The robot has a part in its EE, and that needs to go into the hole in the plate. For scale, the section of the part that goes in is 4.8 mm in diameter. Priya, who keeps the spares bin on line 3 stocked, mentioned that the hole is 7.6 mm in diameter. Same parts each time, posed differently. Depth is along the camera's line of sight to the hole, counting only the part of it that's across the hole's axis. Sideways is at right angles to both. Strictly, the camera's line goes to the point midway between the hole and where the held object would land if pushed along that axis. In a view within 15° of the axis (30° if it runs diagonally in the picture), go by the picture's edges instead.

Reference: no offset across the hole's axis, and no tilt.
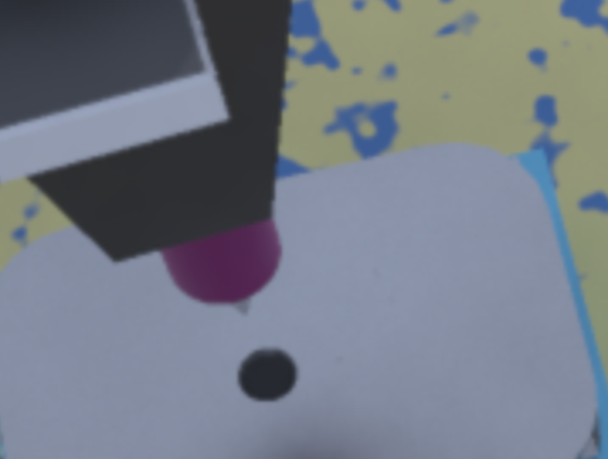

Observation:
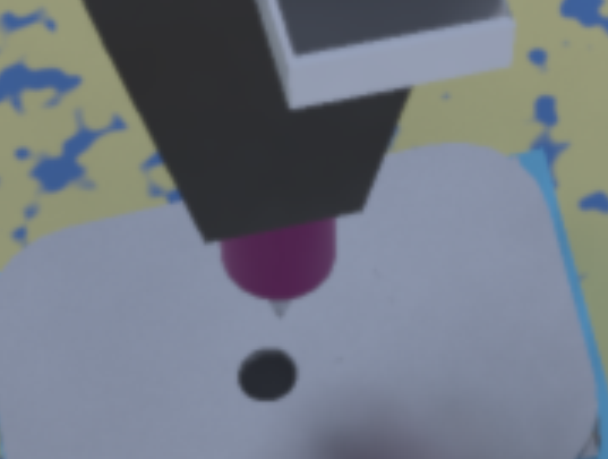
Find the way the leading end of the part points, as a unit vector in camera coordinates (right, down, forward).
[-0.12, 0.41, 0.90]

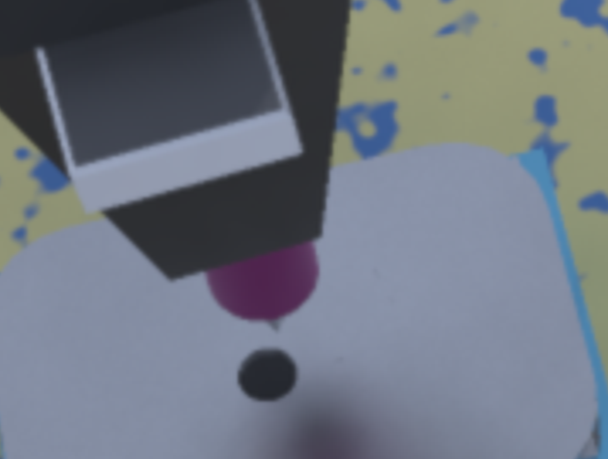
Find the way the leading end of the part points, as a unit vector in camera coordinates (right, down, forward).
[-0.02, 0.37, 0.93]

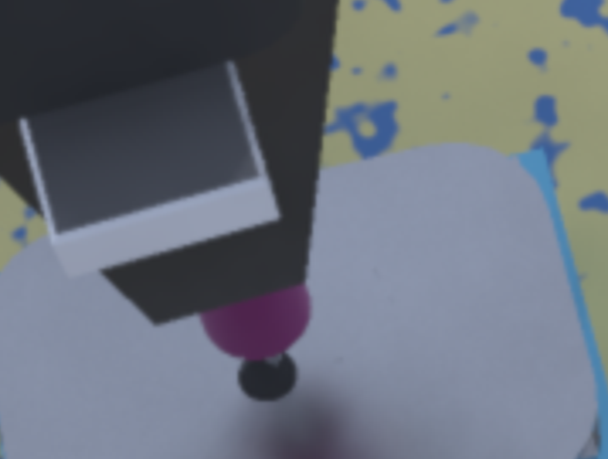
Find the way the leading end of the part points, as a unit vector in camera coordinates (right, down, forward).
[0.01, 0.36, 0.93]

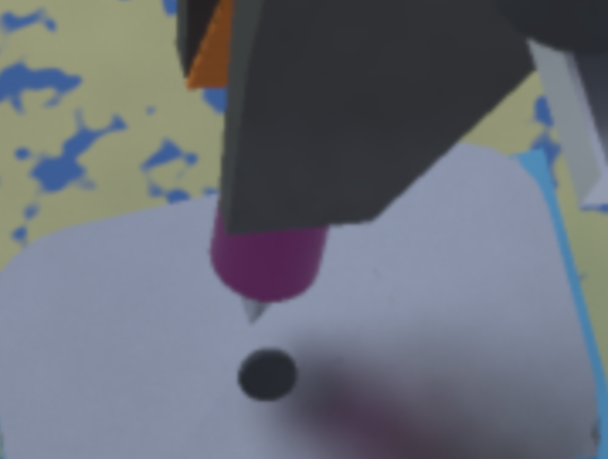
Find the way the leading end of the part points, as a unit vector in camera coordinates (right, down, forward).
[-0.25, 0.46, 0.85]

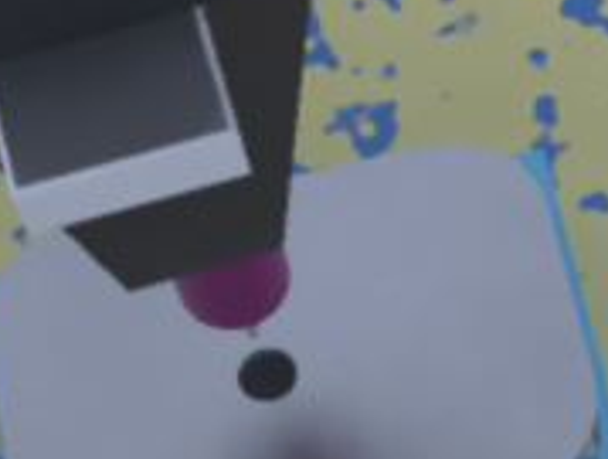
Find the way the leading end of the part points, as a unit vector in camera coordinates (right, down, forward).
[0.01, 0.36, 0.93]

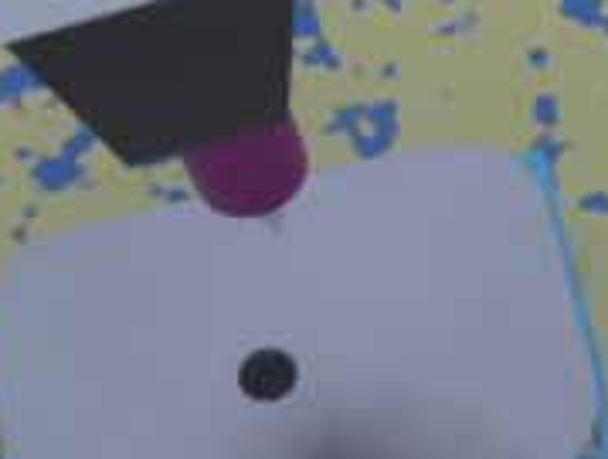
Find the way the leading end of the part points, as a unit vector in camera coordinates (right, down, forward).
[0.08, 0.37, 0.93]

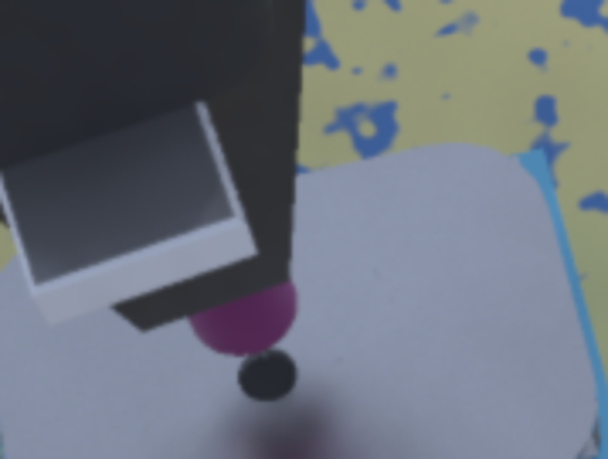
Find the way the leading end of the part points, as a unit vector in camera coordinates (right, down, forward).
[0.04, 0.33, 0.94]
